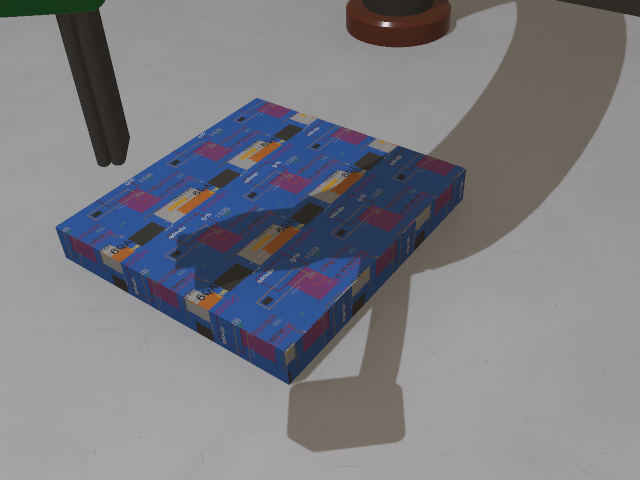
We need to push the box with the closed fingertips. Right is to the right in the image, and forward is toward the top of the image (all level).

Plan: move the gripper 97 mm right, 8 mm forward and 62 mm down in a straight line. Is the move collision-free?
Yes.
